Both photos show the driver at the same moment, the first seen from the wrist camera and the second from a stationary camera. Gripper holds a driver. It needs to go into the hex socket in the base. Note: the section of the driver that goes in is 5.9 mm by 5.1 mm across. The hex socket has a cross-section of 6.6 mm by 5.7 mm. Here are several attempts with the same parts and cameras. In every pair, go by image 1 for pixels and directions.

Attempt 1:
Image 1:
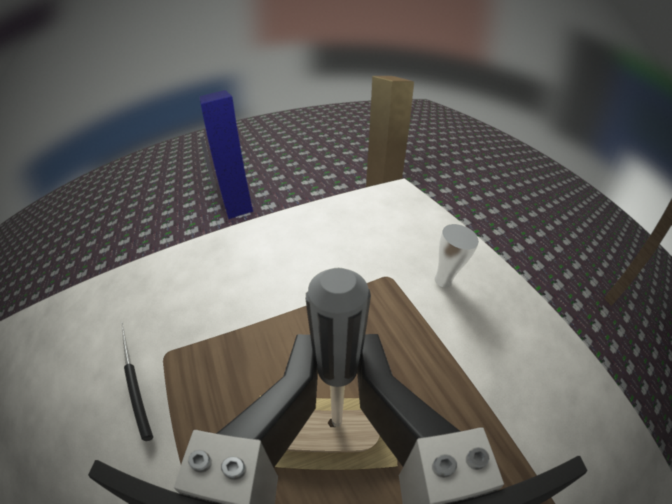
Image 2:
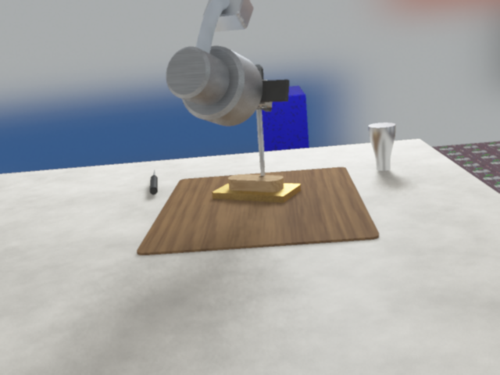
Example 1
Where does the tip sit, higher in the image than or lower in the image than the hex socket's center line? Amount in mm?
0 mm
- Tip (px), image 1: [337, 422]

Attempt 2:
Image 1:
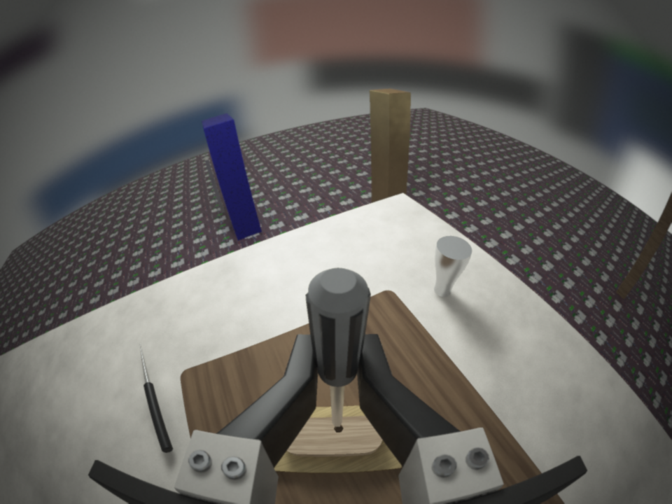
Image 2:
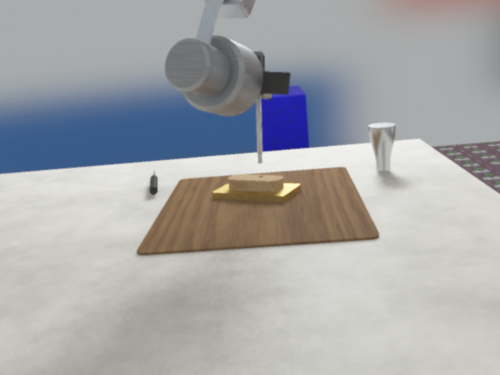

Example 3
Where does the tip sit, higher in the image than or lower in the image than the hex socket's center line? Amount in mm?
0 mm
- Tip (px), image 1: [337, 422]

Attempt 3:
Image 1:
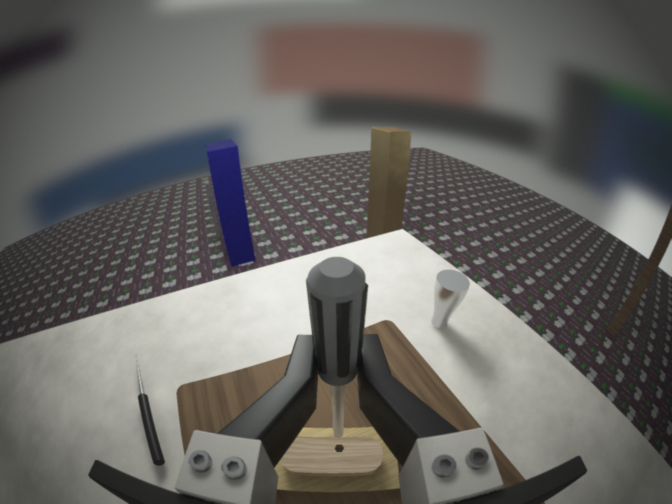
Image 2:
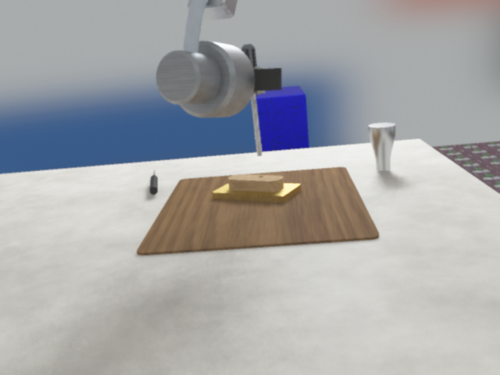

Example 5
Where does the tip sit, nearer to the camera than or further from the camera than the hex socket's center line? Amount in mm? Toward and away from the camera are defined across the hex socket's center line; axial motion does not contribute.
Further, 2 mm
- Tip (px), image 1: [338, 434]

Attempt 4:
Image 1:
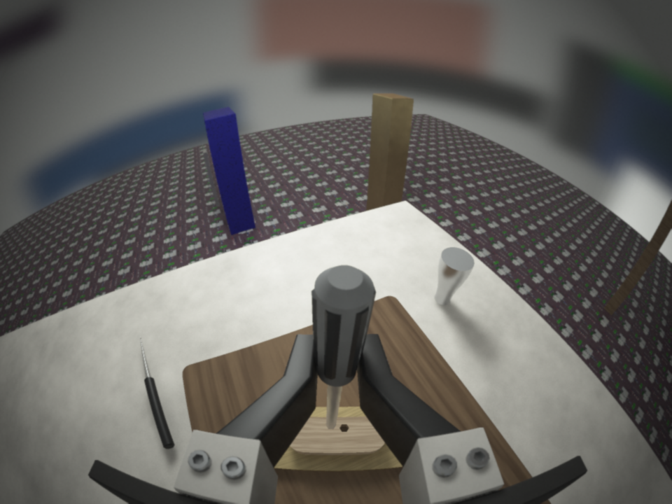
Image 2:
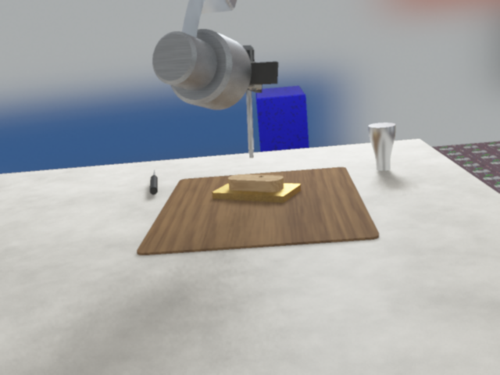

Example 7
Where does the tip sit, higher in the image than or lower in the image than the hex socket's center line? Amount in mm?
Lower, 4 mm
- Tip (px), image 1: [330, 425]
